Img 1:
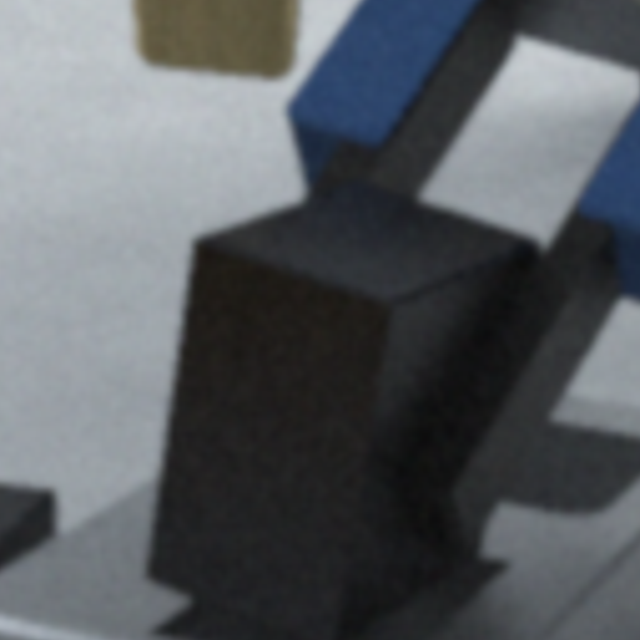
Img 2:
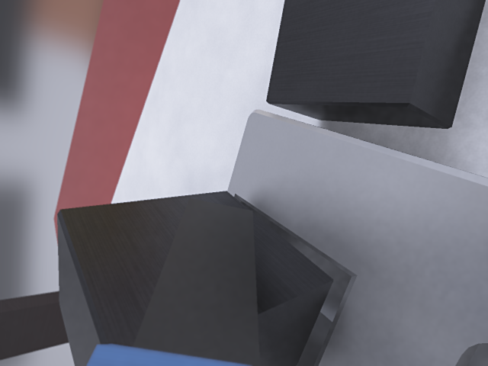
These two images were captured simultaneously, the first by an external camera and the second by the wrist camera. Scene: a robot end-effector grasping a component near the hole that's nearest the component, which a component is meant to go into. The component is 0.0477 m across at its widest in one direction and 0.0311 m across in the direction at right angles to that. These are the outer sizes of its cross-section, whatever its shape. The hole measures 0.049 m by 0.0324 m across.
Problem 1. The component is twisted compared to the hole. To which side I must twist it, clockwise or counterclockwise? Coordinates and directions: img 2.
Counterclockwise
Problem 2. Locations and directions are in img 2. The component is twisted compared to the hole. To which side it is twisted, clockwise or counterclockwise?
Clockwise
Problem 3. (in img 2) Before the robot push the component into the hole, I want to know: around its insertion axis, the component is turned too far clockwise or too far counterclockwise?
Too far clockwise
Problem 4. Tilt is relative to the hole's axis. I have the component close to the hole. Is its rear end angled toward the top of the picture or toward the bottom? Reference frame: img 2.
Bottom
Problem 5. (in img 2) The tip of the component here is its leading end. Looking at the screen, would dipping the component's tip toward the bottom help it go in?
Yes
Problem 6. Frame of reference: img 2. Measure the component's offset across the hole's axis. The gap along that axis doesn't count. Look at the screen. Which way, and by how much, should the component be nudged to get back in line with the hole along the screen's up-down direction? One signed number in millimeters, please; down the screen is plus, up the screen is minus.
+3 mm
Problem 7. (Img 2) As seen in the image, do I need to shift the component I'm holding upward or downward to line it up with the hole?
downward
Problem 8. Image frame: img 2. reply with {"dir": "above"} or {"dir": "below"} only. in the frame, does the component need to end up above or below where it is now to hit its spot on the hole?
{"dir": "below"}
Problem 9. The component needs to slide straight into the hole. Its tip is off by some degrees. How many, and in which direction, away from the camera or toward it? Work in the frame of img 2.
5 degrees, toward the camera.
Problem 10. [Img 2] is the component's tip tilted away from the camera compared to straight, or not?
no
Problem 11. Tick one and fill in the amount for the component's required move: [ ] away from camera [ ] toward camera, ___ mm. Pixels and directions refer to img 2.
Away from camera, 1 mm
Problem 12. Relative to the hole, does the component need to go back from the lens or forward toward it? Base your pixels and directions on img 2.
Back from the lens, 1 mm.
